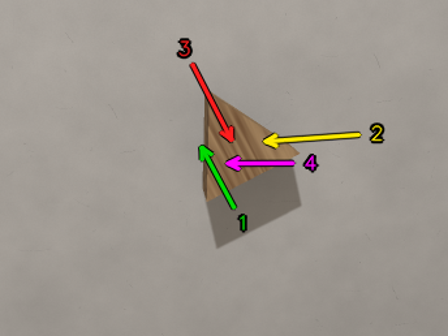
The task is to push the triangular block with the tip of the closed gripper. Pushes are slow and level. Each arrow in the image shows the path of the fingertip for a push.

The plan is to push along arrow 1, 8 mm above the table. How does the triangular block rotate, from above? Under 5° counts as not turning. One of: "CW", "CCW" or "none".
CW
